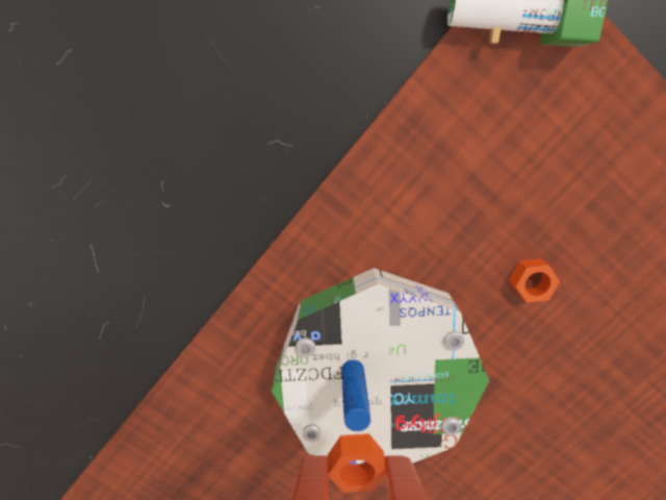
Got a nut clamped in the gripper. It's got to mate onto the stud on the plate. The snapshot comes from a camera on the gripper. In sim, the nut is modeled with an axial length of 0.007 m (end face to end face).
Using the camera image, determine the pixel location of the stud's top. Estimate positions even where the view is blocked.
[357, 421]
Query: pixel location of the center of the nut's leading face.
[355, 451]
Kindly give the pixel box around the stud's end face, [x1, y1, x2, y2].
[343, 409, 371, 432]
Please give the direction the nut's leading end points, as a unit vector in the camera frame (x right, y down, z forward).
[-0.03, -0.42, 0.91]
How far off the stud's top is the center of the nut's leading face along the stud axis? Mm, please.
11 mm
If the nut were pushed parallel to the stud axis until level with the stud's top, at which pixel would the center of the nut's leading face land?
[353, 424]
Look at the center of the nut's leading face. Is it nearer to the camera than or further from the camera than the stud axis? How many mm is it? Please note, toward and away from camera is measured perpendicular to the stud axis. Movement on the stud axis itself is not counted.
1 mm further
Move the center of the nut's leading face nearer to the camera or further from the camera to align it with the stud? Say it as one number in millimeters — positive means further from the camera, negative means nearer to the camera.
-1
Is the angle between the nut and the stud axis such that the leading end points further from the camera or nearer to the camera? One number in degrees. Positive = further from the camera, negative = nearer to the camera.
-7.1
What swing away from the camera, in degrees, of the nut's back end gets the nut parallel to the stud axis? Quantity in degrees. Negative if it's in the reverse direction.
-7.1
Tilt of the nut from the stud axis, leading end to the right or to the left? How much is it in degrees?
0.7 degrees left
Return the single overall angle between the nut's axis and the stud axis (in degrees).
7.1
